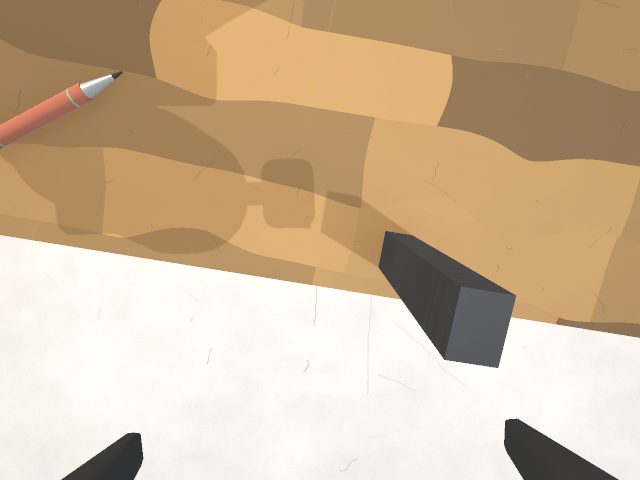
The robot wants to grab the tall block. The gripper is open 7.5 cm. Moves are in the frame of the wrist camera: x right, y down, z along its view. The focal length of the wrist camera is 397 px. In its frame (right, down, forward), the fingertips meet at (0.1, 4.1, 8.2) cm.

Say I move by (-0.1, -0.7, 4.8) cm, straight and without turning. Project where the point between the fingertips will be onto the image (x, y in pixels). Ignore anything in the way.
(320, 343)

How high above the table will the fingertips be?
10.6 cm

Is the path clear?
No

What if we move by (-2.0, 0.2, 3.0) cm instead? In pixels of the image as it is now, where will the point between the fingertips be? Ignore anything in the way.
(251, 394)

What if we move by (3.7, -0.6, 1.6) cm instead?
(470, 382)

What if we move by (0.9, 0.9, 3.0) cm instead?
(355, 418)

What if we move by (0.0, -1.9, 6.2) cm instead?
(322, 302)

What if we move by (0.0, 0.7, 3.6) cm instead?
(322, 403)

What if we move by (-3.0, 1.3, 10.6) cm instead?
(257, 355)
